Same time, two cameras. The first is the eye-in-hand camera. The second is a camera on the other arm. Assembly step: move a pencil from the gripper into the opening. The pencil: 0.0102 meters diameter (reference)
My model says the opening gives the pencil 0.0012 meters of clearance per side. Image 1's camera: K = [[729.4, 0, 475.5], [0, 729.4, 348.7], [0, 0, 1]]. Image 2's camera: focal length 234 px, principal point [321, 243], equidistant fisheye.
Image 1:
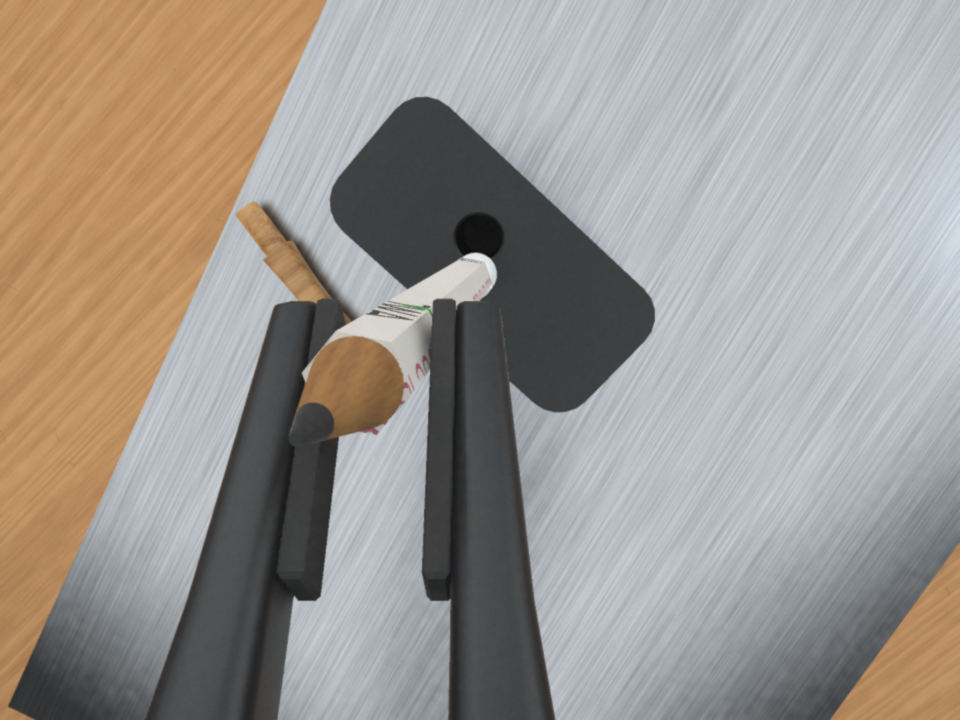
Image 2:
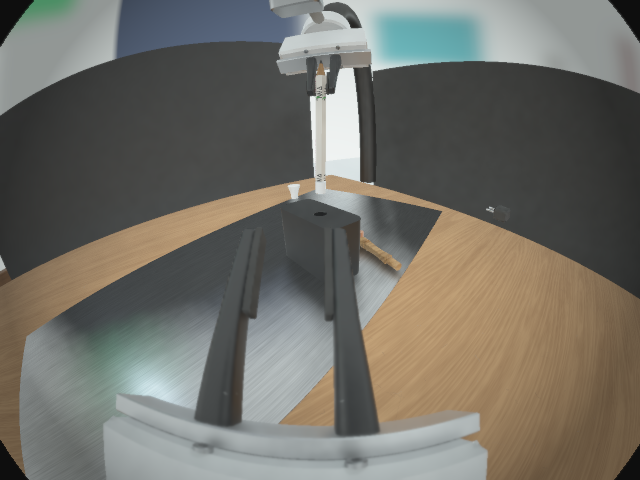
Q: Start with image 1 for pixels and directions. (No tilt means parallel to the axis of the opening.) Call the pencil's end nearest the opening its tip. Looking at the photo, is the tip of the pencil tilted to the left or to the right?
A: To the right.
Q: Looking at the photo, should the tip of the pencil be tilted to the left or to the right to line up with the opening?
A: To the left.
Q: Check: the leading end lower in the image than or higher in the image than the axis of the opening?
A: lower
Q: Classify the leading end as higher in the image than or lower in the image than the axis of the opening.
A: lower
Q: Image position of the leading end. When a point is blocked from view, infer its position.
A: [476, 273]
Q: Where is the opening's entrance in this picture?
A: [478, 238]
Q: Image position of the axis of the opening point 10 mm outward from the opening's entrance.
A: [477, 239]
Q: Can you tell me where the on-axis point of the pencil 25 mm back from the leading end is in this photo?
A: [464, 284]
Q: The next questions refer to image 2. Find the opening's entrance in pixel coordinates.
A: [320, 213]
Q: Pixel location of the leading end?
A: [320, 193]
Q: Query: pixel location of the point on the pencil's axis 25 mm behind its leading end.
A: [320, 168]
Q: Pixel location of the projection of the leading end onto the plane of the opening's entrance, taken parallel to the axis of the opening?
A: [321, 210]
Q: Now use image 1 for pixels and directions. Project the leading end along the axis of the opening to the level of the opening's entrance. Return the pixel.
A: [479, 267]
